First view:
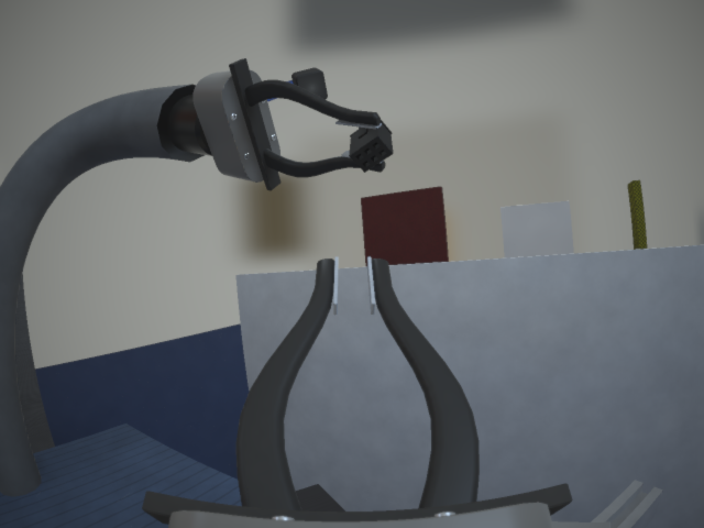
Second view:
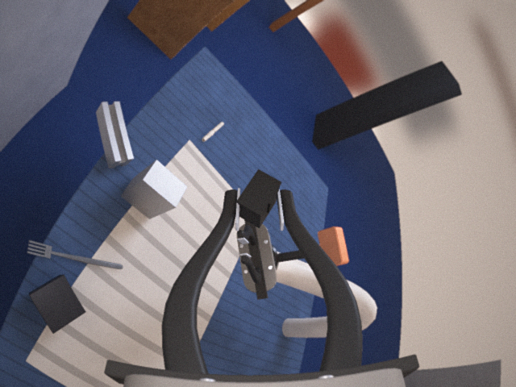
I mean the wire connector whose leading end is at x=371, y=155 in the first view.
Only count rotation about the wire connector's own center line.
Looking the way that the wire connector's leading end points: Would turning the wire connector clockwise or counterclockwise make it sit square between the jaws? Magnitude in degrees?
counterclockwise, 32°
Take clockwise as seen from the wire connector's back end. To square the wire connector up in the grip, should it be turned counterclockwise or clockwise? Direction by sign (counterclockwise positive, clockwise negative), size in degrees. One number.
+32
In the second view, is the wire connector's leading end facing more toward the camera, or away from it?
away
